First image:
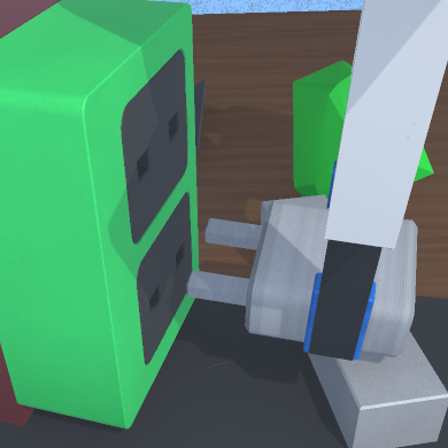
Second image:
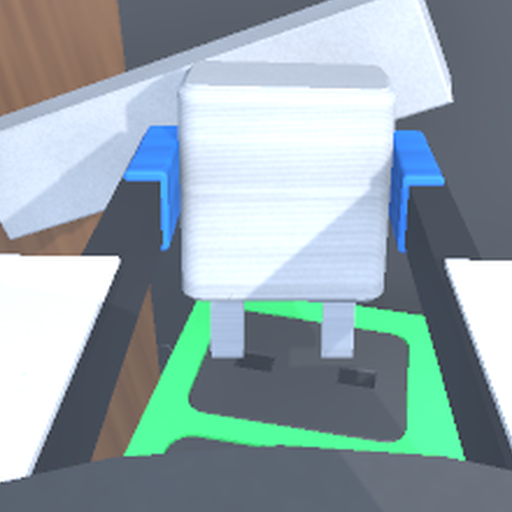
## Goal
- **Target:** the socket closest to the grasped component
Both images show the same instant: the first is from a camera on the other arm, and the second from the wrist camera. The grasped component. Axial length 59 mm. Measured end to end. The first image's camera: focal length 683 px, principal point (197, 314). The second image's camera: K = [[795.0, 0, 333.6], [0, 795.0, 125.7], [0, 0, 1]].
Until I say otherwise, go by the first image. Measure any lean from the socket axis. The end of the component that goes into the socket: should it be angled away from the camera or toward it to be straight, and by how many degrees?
Away from the camera, 5.1°

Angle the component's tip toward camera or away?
away

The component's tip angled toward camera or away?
toward

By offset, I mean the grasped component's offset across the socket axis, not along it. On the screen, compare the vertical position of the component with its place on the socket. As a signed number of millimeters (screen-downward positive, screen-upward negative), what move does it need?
+7 mm
